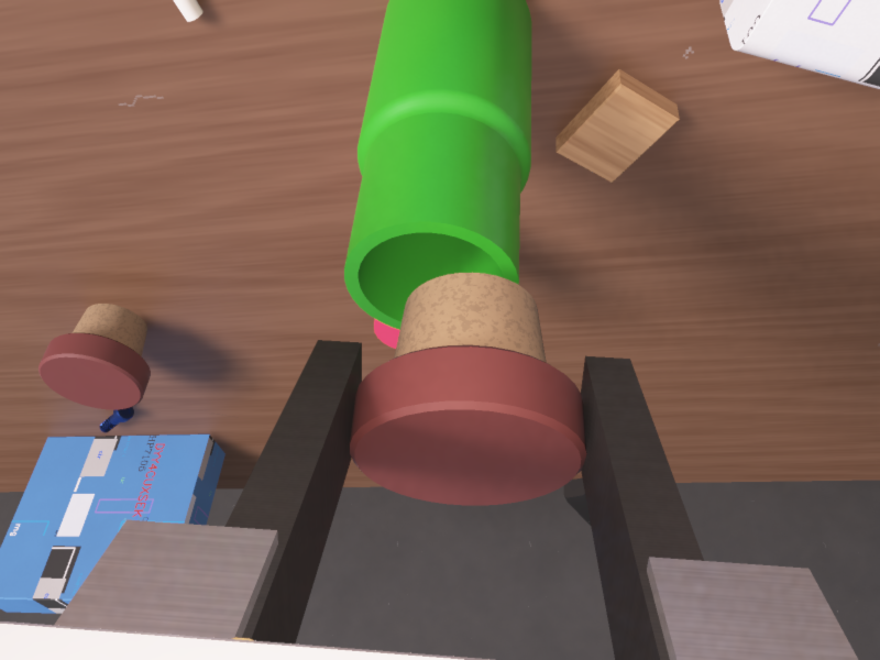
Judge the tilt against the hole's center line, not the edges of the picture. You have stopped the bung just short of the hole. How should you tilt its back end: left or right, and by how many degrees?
Left, 1.8°
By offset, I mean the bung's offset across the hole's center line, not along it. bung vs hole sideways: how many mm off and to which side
8.6 mm, right
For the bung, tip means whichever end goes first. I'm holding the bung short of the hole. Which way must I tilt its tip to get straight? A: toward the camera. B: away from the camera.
B
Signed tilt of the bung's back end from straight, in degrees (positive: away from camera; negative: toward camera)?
+2.5°
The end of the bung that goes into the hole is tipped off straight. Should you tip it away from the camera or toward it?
away
